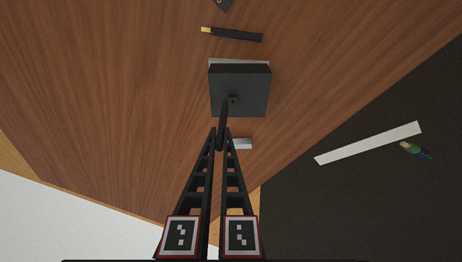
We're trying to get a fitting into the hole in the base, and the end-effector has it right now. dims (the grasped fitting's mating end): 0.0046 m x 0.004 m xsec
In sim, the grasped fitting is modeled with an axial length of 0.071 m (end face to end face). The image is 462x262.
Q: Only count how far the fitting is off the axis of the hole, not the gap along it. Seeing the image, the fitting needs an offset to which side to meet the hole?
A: The right
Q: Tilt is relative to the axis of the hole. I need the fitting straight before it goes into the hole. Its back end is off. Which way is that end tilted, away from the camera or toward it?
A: Away from the camera.
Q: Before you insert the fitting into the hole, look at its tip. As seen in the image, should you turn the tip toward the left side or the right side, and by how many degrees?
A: The left side, 4 degrees
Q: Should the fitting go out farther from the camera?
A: Yes
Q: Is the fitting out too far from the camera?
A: No
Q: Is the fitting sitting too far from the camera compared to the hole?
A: No
